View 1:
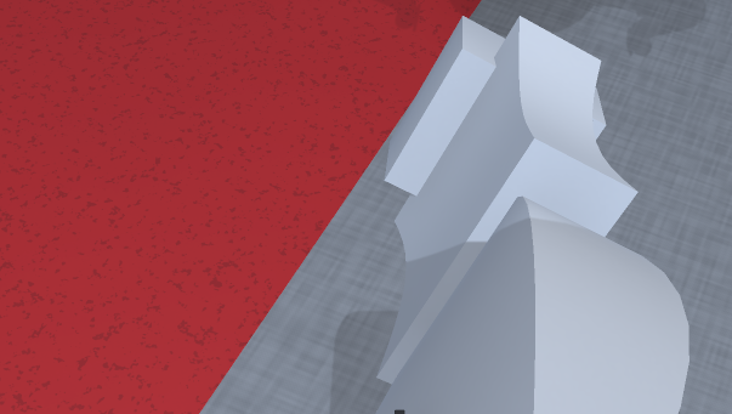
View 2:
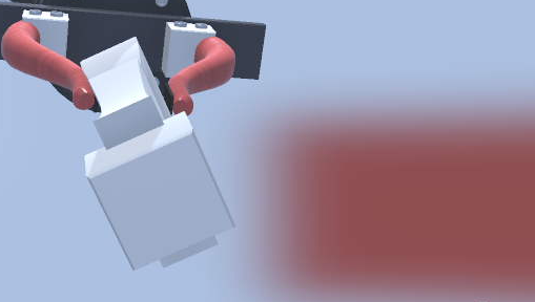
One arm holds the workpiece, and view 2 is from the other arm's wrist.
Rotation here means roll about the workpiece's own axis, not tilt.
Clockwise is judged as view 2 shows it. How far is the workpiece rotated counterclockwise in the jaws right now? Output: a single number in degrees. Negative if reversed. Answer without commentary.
29
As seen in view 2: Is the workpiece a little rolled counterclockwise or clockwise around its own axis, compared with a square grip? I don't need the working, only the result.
Counterclockwise
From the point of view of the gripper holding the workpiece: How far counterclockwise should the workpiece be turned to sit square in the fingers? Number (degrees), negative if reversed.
29
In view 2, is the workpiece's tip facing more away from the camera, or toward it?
Toward
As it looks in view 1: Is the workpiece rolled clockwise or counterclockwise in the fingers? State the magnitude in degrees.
Clockwise, 29°
